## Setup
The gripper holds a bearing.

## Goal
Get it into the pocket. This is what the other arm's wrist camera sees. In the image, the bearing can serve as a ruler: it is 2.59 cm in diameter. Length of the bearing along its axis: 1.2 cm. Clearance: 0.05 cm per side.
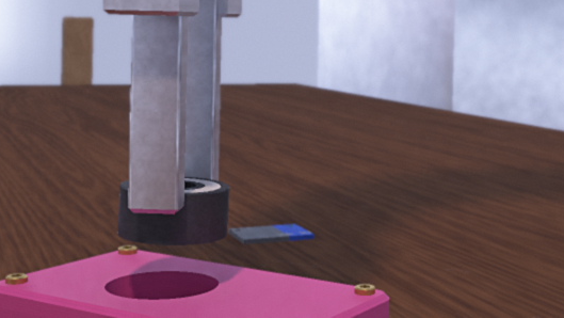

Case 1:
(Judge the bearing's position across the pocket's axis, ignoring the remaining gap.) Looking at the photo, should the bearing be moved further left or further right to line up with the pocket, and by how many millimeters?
Further left, 2.2 mm
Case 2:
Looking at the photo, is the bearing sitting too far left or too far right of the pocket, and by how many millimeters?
Too far right, 2.2 mm
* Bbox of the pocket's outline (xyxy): [105, 271, 218, 299]
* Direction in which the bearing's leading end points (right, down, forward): [-0.06, 1.00, 0.01]
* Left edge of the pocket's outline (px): (104, 286)
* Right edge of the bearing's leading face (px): (226, 233)
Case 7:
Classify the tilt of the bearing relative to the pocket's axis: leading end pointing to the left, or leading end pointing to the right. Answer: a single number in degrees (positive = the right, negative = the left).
-2
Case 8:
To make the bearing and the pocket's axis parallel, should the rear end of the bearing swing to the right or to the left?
Left
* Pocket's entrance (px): (162, 284)
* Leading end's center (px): (172, 233)
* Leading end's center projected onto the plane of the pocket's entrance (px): (171, 284)
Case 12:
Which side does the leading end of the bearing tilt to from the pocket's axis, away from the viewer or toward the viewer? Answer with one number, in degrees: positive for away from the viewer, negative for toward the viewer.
0
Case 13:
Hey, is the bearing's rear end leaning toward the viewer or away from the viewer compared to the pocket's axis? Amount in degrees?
0 degrees
